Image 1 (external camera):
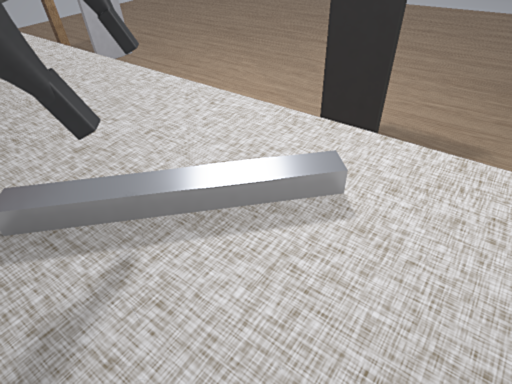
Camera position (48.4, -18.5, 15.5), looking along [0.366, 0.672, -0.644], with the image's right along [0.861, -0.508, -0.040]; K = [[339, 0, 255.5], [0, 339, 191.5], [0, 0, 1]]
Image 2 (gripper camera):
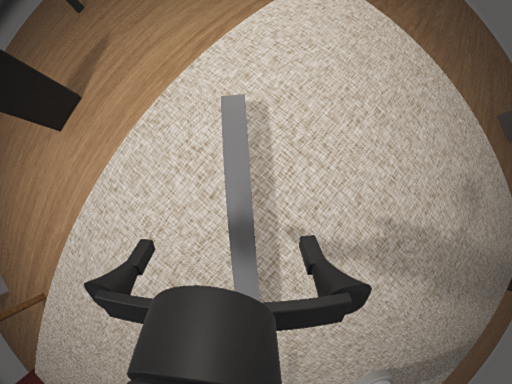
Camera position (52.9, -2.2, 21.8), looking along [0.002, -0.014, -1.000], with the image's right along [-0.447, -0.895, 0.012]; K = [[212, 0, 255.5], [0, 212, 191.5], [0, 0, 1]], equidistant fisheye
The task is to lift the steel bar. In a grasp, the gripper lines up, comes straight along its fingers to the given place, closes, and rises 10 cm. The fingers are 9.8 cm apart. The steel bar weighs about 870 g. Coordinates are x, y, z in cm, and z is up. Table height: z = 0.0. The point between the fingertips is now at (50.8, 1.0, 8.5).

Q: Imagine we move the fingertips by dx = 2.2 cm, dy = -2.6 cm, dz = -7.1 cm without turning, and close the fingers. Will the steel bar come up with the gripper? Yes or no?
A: Yes
